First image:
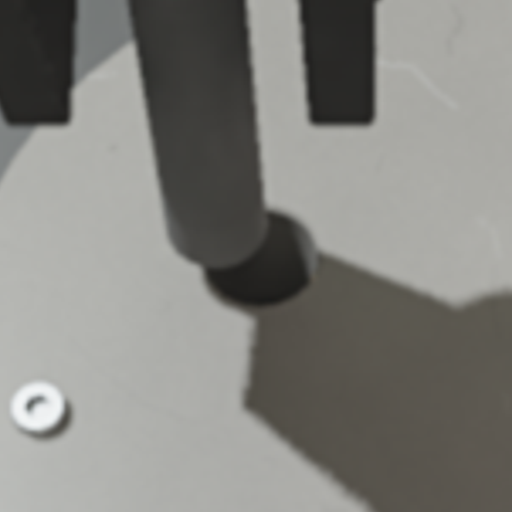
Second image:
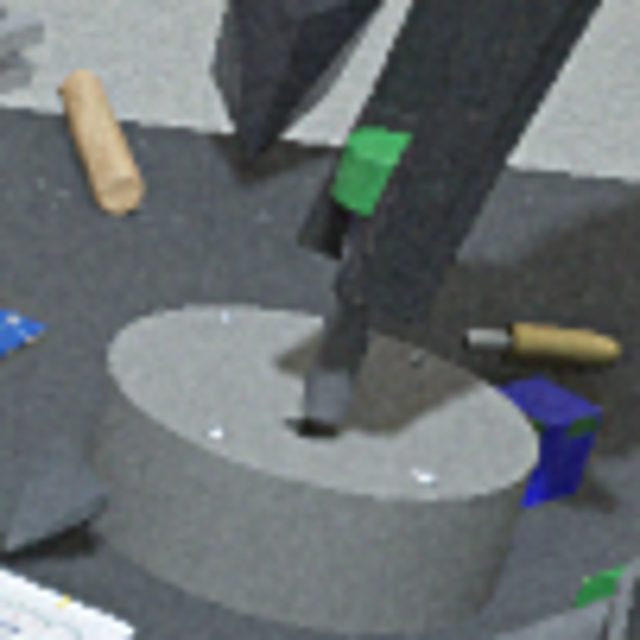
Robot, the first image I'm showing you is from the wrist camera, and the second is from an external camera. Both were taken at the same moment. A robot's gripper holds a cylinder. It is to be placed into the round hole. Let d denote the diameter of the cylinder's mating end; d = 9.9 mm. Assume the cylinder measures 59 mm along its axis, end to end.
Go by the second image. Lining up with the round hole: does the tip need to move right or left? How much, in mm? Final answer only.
1.6 mm left
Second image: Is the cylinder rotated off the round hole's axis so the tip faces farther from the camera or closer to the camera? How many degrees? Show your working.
If it were straight, the cylinder would be seen about 67° from end-on
It's seen about 67° from end-on
Its back end leans 67 - 67 = 0°
Answer: 0°
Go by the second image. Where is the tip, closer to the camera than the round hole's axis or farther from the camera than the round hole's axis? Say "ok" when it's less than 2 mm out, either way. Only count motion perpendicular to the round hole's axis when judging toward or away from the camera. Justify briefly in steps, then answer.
The second image: tip at (321, 417), round hole at (310, 427)
The first image: tip at (217, 233), round hole at (260, 255)
Let g be the gap along the axis, d the offset away from the second image's camera, and s the offset to the right in the second image
s ≈ 1.6 mm
In the second image it looks 2.5 mm out along the axis: 0.92 g + 0.39 d = 2.5
In the first image it looks -4.0 mm across the axis (right is positive): 0.88 d - 0.48 s = -4.0
Solving: g = 4.3 mm, d = -3.7 mm
Answer: Closer
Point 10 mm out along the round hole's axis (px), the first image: (255, 199)
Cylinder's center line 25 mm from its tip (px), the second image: (353, 306)
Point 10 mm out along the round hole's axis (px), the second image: (322, 384)
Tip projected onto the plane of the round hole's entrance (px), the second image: (316, 436)
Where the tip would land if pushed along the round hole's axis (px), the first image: (220, 256)
